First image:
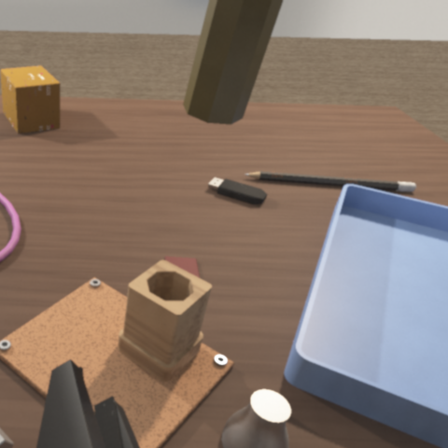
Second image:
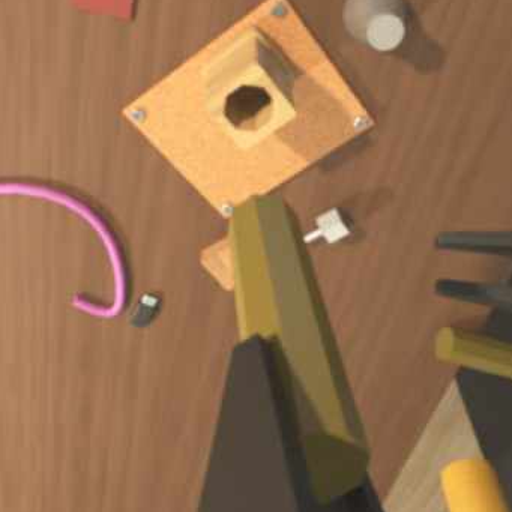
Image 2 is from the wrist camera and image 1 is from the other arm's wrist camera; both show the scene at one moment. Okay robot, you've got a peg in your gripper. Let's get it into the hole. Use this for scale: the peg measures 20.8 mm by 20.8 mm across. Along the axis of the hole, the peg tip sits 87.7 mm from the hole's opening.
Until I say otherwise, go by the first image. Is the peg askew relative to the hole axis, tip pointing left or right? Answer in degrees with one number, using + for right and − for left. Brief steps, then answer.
Tip at [212, 111]
30 mm back along its center line: [237, 26]
If it were straight, that would be at [229, 24]
The difference has a component of 8.1 px right
At about 3.1 px/mm, that's 8.1 / 3.1 = 2.6 mm
Its rear end leans asin(2.6 / 30) = 5° that way, so its tip points left
Final answer: -5
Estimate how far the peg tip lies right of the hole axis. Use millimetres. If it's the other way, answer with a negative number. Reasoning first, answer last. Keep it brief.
Tip at [212, 111], hole at [170, 285]
Gap along the axis ≈ 87.7 mm
Pushed straight in, it lands at [177, 288]
Its miss has a component of 7.4 px right
Scale that way ≈ 2.12 px/mm
Offset = 7.4 / 2.12 = 3.5 mm
Final answer: +3.5
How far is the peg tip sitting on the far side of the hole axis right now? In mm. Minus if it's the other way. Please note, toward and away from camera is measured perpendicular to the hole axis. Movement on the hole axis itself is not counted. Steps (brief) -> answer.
The first image: tip at [212, 111], hole at [170, 285]
The second image: tip at [262, 223], hole at [249, 108]
Let g be the gap along the axis, d the offset away from the first image's camera, and s the offset to the right in the first image
s ≈ 3.5 mm
In the first image it looks 66.9 mm out along the axis: 0.77 g + 0.63 d - 0.01 s = 66.9
In the second image it looks 2.8 mm across the axis (right is positive): -0.89 d + 0.45 s = 2.8
Solving: g = 88.1 mm, d = -1.4 mm
Final answer: -1.4
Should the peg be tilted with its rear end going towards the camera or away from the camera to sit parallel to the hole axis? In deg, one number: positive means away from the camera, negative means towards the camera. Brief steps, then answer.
Tip at [212, 111]
30 mm back along its center line: [237, 26]
If it were straight, that would be at [229, 24]
The difference has a component of 0.9 px towards the camera
At about 0.61 px/mm, that's 0.9 / 0.61 = 1.5 mm
Its rear end leans asin(1.5 / 30) = 3° that way, so its tip points away from the camera
Final answer: +3
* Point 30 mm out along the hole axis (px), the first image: [179, 234]
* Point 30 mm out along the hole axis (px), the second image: [250, 142]
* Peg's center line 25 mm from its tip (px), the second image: [272, 272]
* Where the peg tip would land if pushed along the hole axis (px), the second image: [256, 103]
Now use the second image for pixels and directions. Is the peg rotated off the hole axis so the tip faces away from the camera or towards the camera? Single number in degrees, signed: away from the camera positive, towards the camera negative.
+3
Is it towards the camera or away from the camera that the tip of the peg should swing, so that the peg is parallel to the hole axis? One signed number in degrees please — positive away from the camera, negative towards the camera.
-3
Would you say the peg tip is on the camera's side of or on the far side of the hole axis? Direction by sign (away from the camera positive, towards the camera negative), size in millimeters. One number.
-2.5
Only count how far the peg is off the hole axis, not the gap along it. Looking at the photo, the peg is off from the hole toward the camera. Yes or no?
Yes
